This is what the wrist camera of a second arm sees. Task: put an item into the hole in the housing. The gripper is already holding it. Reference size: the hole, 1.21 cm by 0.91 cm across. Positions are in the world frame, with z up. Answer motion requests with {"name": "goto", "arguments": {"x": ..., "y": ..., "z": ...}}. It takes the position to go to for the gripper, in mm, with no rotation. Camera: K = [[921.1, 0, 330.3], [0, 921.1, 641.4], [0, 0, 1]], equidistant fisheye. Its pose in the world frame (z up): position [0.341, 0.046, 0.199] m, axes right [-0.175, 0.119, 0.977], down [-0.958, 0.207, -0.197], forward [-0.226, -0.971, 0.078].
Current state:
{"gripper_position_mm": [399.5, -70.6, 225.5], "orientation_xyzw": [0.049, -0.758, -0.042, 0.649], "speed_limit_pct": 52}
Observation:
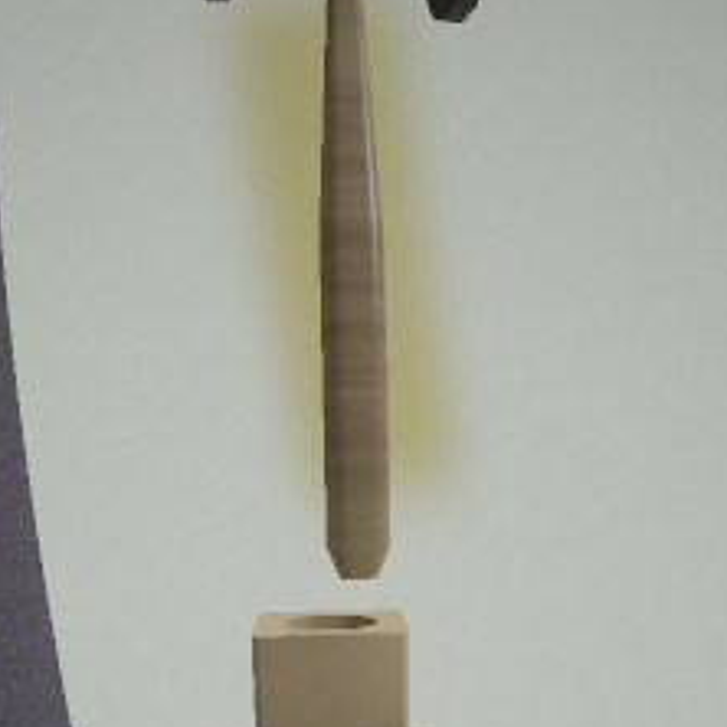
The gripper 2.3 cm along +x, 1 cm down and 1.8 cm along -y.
{"name": "goto", "arguments": {"x": 422.5, "y": -88.6, "z": 215.5}}
